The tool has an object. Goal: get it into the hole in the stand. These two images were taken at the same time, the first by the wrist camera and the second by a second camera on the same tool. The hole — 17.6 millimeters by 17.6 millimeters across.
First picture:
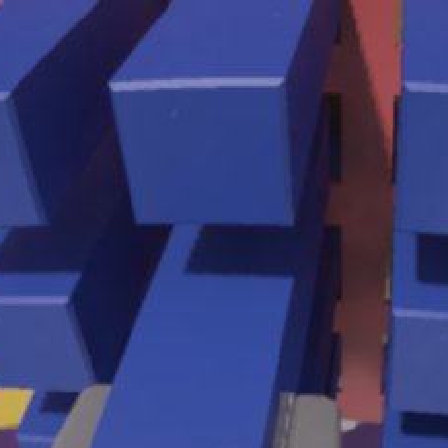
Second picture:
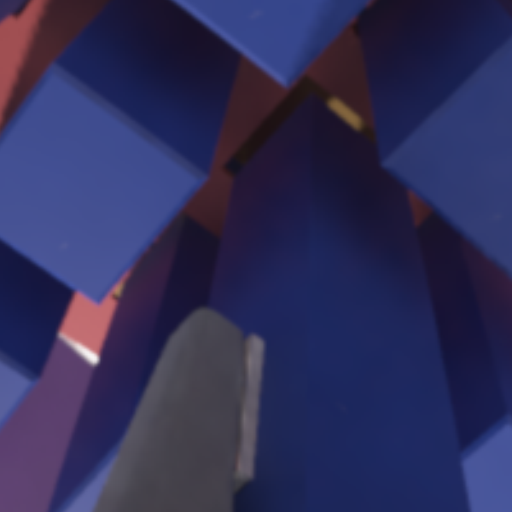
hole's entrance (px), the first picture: (287, 139)
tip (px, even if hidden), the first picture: (280, 146)
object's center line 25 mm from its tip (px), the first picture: (255, 233)
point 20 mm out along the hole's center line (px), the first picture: (269, 205)
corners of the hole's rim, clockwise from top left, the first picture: (230, 92), (341, 93), (342, 186), (239, 183)
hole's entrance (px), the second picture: (312, 162)
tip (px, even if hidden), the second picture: (318, 171)
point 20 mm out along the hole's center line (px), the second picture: (311, 221)
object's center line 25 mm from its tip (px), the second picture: (318, 251)
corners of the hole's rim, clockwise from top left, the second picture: (306, 73), (405, 157), (318, 245), (219, 168)
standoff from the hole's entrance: 2.1 mm
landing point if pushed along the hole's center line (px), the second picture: (318, 165)
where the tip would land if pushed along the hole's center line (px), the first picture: (282, 140)

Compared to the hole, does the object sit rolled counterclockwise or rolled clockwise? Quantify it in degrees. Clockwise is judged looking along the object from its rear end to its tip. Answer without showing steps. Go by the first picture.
0°

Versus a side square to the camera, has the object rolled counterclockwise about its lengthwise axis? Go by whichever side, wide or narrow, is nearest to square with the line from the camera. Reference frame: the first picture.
yes

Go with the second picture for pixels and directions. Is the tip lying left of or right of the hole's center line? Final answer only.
right
